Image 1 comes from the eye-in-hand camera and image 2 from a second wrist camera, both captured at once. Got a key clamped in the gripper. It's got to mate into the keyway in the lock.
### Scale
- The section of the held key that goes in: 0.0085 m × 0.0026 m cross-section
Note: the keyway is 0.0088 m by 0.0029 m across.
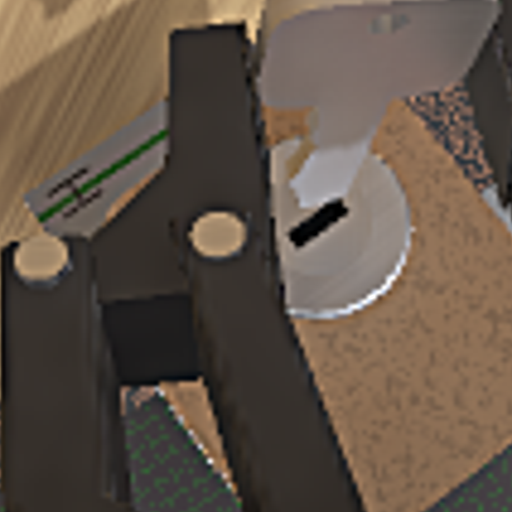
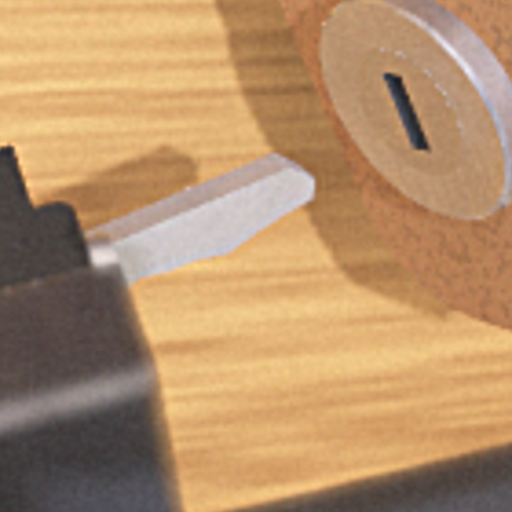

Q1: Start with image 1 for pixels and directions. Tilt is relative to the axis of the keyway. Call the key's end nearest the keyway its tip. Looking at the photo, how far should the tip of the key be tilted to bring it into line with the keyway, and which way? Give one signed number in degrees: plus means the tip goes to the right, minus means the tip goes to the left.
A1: 6.4°
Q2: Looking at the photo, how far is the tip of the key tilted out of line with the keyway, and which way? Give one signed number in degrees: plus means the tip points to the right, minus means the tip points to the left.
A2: -6.4°
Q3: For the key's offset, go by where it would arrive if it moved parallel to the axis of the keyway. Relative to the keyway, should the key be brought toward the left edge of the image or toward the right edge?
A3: It should be brought toward the right edge.
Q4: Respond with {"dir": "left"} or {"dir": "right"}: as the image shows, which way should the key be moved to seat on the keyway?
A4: {"dir": "right"}
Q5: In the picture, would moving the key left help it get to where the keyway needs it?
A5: No
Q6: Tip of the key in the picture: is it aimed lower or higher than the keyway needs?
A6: lower
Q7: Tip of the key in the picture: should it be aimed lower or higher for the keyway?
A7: higher
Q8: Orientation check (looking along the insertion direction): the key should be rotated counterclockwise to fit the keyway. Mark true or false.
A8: True
